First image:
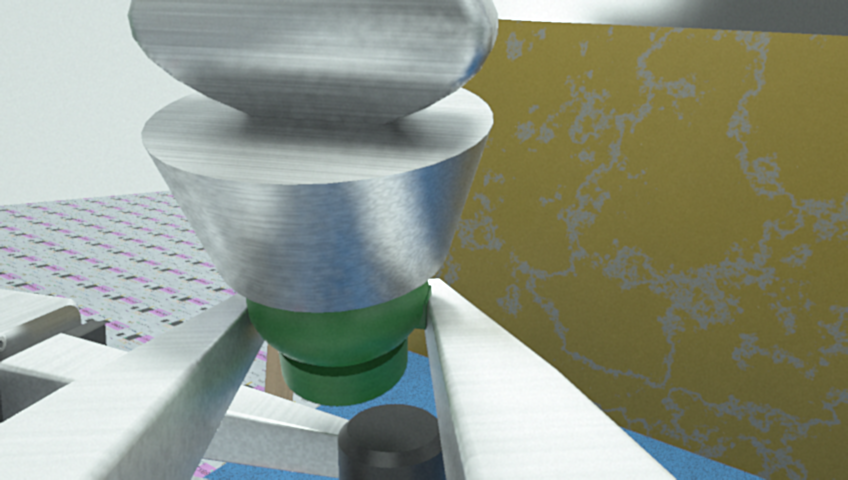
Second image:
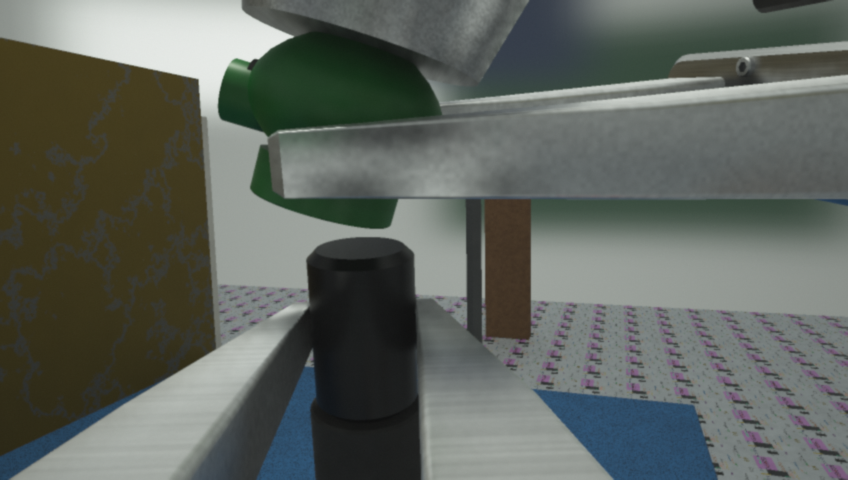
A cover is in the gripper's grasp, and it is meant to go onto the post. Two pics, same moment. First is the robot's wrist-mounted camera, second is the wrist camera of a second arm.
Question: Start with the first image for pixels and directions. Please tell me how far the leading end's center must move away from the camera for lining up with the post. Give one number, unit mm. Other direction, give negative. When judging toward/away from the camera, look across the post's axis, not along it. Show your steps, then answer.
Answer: The first image: leading end at (345, 360), post at (393, 426)
The second image: leading end at (321, 206), post at (360, 247)
Let g be the gap along the axis, d the offset away from the first image's camera, and s the offset to the right in the first image
s ≈ -10.0 mm
In the first image it looks 14.1 mm out along the axis: 0.87 g + 0.5 d + 0.02 s = 14.1
In the second image it looks -7.0 mm across the axis (right is positive): -0.98 d - 0.18 s = -7.0
Solving: g = 11.3 mm, d = 9.0 mm
So: -9.0

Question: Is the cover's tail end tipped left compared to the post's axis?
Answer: Yes

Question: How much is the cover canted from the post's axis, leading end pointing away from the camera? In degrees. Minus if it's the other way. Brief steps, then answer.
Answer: If it were straight, the cover would be seen about 66° from end-on
It's seen about 48° from end-on
Its tail end leans 66 - 48 = 18° closer to the camera, so its leading end points farther from the camera
So: 18

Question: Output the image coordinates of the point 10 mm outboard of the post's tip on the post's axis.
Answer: (392, 382)

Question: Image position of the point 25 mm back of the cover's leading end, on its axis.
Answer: (337, 265)

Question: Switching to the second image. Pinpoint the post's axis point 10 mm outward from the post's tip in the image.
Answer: (358, 202)

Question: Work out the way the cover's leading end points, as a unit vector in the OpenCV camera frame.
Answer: [-0.28, 0.94, 0.17]

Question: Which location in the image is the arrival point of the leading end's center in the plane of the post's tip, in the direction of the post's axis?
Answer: (325, 263)

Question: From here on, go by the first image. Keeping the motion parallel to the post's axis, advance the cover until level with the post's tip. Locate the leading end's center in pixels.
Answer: (347, 407)

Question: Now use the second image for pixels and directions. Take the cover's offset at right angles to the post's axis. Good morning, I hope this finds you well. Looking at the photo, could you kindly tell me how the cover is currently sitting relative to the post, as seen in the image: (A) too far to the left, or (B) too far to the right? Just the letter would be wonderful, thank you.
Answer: A

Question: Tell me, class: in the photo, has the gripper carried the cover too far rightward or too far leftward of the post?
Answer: It has carried it too far leftward.

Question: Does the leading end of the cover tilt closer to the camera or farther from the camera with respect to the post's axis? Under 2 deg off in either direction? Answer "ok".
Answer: ok

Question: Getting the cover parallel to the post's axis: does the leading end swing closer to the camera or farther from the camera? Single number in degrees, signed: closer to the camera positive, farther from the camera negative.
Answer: -1
